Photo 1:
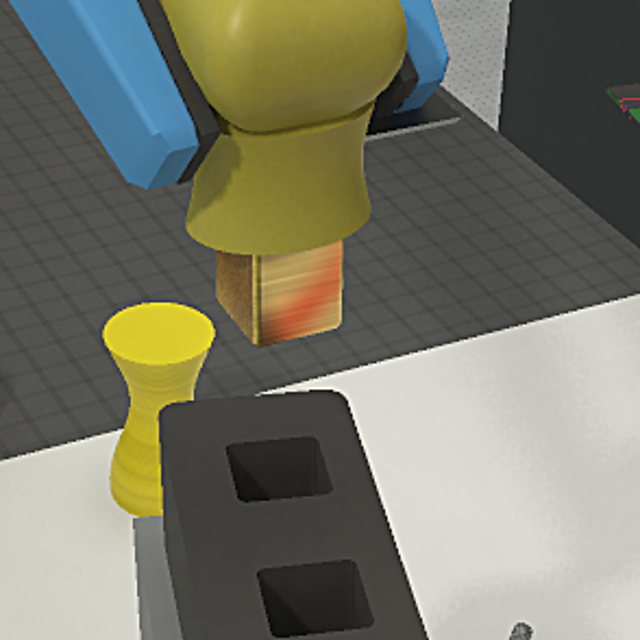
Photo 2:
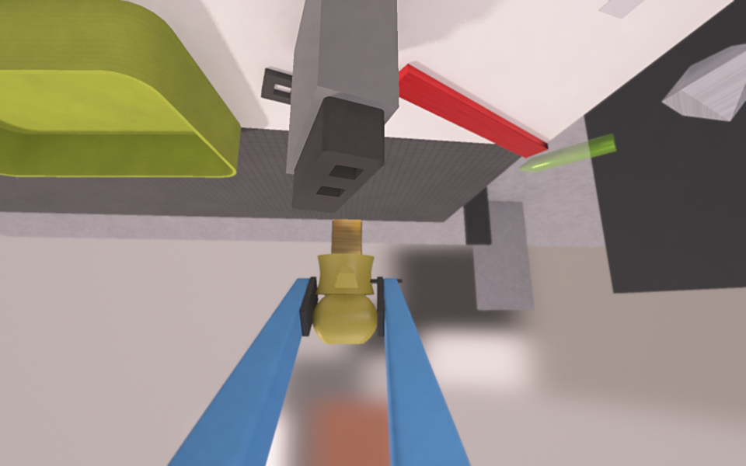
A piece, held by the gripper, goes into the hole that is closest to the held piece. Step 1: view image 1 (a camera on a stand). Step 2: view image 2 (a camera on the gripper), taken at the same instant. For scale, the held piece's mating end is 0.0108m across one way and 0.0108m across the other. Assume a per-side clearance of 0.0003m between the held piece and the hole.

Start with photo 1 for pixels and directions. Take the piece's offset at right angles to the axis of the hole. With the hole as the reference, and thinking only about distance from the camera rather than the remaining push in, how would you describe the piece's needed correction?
Closer to the camera
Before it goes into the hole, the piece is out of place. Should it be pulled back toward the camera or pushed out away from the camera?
Pulled back
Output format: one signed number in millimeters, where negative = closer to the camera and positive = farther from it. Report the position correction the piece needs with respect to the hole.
-2
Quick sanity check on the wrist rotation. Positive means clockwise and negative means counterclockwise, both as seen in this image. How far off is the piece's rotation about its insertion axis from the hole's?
-16°
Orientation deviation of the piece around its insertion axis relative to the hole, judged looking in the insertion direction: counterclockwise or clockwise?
counterclockwise
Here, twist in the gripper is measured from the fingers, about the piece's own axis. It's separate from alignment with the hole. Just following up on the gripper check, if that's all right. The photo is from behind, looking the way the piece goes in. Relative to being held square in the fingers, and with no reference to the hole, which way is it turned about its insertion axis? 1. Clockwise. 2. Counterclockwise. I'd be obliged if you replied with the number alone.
1
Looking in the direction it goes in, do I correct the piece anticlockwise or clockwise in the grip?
anticlockwise
